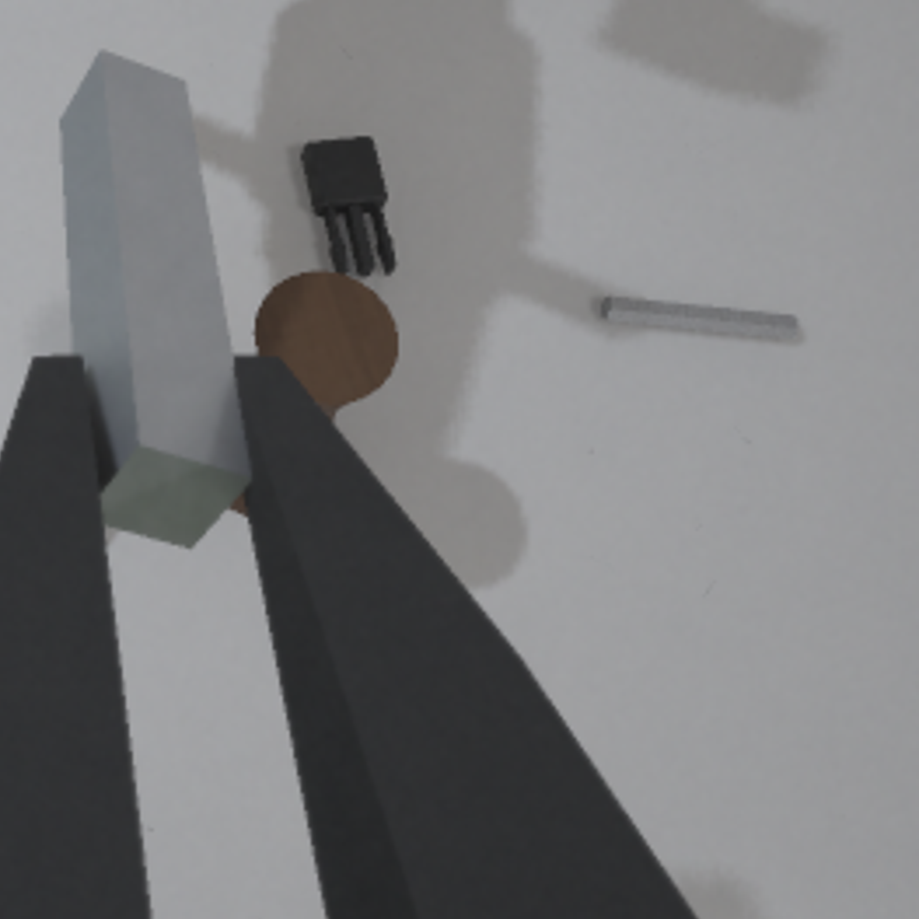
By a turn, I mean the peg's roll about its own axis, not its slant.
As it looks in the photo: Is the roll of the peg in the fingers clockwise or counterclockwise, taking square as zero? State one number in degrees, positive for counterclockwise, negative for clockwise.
-24

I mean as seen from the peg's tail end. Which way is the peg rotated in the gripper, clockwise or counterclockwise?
Clockwise

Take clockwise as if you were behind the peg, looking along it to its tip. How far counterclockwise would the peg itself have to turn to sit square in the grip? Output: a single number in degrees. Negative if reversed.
24
